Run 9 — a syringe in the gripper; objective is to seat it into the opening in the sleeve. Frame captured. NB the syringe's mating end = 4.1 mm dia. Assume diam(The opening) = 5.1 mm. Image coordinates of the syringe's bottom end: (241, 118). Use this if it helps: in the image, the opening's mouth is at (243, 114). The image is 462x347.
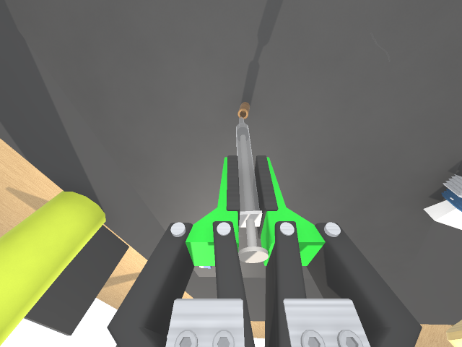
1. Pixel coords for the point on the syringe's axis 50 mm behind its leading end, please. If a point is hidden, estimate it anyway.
(244, 159)
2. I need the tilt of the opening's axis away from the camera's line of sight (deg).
18°
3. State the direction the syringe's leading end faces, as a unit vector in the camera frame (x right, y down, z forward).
[0.00, -0.69, 0.72]
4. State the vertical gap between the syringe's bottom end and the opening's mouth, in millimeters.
0 mm
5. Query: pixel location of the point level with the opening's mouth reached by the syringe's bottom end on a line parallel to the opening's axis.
(241, 118)
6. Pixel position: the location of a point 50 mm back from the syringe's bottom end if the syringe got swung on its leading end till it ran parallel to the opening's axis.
(232, 149)
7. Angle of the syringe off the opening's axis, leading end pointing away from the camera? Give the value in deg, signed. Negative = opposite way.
-6
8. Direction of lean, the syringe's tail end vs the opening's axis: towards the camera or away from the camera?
Away
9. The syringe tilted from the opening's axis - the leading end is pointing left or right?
Left
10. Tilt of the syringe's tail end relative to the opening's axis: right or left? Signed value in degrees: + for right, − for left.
10
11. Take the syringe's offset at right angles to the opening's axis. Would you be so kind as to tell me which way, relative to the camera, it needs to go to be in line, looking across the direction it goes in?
Toward the camera
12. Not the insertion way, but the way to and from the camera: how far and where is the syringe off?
4 mm too far from the camera
